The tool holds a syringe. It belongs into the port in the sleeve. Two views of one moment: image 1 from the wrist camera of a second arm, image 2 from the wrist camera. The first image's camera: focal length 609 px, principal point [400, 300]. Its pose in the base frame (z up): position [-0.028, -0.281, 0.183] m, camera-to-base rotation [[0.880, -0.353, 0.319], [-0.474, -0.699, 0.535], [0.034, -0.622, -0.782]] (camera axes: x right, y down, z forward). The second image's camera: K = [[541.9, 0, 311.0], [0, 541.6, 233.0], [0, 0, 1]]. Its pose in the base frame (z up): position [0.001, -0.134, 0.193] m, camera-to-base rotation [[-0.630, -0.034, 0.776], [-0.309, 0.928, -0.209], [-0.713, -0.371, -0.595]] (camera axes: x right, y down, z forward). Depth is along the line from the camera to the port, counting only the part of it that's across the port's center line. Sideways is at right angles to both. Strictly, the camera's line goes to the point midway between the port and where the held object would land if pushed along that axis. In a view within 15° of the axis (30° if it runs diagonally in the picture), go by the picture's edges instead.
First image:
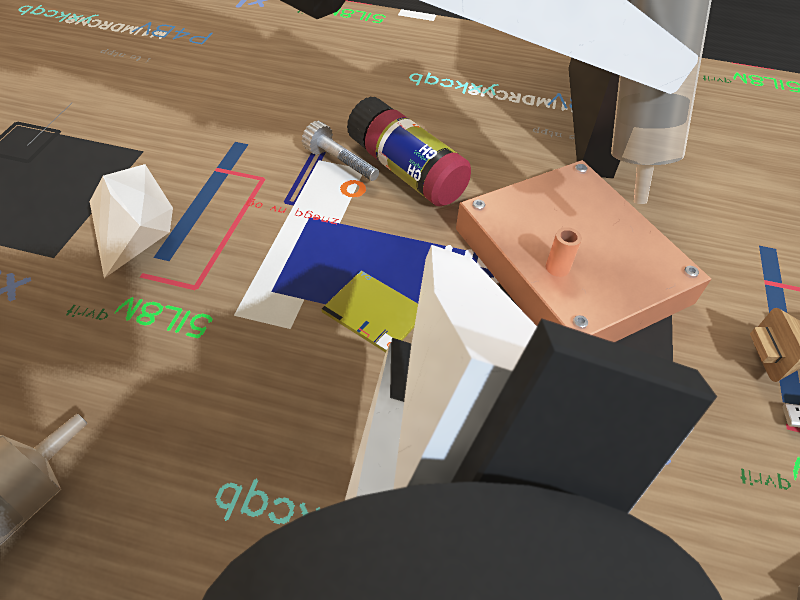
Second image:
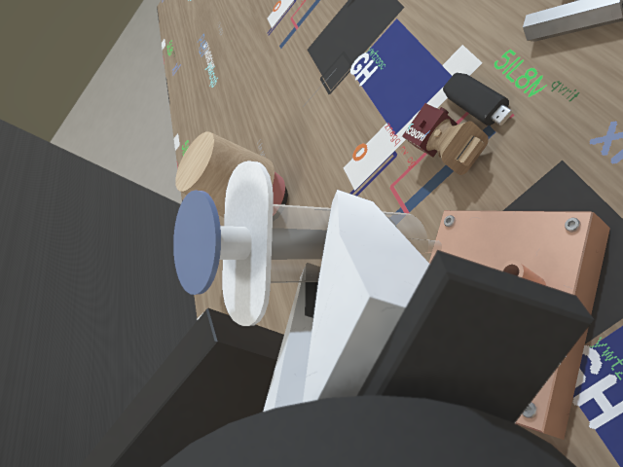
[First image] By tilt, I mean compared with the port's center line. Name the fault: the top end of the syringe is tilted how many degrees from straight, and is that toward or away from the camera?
15 degrees away from the camera
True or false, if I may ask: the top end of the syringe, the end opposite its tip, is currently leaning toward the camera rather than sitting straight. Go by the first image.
False
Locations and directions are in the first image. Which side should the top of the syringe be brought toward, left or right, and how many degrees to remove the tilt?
Right, 14°
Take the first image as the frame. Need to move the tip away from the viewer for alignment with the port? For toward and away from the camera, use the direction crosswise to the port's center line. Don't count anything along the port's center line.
No
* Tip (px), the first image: [640, 201]
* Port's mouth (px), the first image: [568, 236]
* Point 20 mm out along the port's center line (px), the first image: [584, 192]
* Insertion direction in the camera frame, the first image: [-0.03, 0.62, 0.78]
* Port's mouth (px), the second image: [510, 272]
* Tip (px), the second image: [437, 246]
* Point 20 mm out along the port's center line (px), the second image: [479, 251]
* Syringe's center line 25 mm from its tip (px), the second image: [386, 245]
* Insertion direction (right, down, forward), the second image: [0.71, 0.37, 0.59]
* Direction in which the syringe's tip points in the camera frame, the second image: [0.82, 0.03, 0.58]
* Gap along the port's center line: 10 mm
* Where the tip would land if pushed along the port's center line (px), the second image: [452, 255]
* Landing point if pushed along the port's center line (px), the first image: [631, 221]
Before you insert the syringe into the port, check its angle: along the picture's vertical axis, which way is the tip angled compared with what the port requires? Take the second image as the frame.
Up
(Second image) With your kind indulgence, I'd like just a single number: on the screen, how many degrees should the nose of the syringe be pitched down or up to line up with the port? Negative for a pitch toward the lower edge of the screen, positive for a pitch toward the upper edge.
-20°
